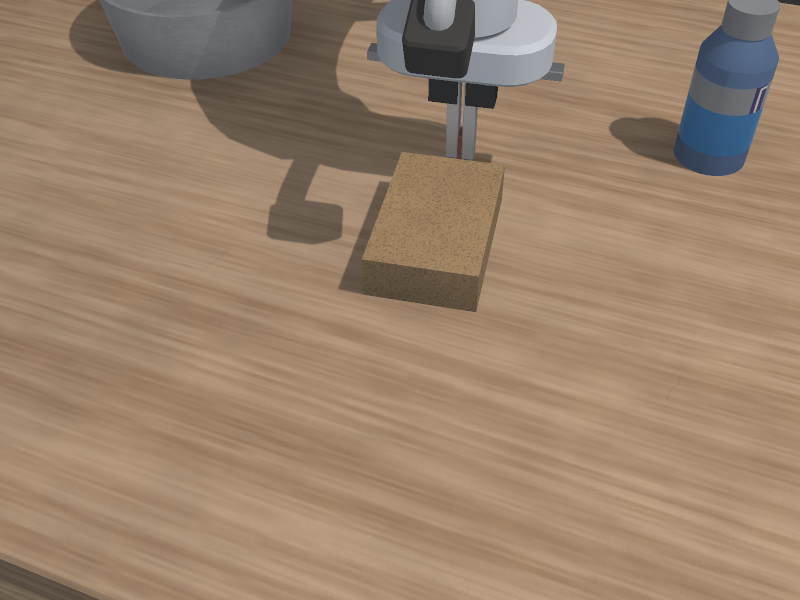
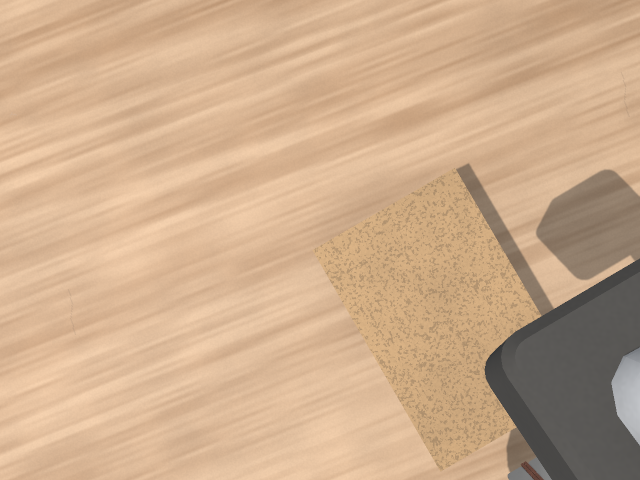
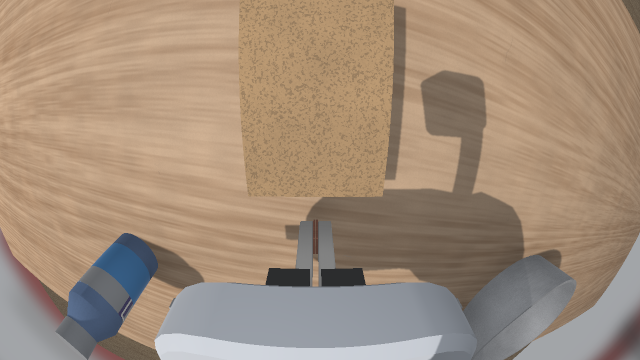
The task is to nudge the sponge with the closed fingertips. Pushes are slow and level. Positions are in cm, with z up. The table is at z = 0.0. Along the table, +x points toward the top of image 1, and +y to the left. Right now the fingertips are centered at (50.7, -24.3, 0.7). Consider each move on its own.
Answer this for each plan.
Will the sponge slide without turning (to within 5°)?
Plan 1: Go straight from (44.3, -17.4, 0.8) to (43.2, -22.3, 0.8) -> Yes.
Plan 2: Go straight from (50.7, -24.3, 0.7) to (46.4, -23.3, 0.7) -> Yes.
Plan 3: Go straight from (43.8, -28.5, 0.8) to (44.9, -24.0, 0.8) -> No.
